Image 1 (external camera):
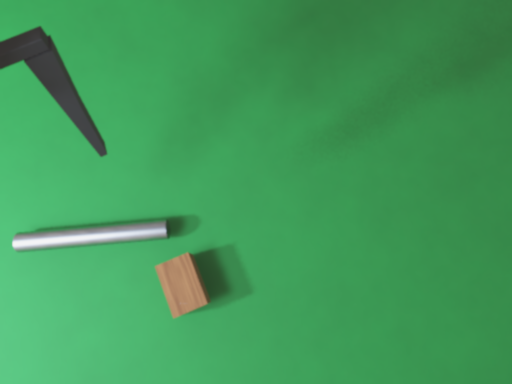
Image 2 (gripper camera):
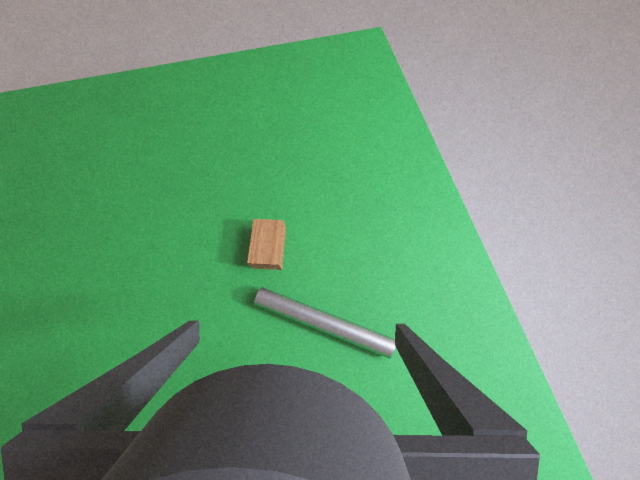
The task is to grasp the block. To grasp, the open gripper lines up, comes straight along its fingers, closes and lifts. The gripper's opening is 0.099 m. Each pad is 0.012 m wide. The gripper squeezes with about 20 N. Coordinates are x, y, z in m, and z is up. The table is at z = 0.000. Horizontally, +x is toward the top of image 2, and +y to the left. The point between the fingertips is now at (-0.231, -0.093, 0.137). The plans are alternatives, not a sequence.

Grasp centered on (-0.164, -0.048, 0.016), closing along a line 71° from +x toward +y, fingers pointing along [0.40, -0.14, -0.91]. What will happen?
It's held firmly, and lifts cleanly.

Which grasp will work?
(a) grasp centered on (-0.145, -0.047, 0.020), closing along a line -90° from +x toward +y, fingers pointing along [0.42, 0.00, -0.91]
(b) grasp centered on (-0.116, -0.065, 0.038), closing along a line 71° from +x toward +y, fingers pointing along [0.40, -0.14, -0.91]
(a)

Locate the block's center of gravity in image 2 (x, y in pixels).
(267, 244)

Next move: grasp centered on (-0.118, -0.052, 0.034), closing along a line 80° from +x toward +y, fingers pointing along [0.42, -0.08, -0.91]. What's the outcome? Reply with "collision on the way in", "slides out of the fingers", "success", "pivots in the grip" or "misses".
misses

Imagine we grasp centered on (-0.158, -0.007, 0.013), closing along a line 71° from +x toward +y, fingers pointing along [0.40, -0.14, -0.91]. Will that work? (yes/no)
no

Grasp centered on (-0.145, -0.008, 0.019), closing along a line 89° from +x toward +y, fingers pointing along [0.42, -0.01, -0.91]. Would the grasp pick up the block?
No

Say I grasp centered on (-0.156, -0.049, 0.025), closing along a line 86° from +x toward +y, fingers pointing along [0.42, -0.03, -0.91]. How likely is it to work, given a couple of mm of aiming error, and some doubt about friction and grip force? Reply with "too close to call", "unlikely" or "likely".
too close to call

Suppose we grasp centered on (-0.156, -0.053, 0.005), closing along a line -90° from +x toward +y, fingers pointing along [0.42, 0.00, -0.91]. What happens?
It's held firmly, and lifts cleanly.

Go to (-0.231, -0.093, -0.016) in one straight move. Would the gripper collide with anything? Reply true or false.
true
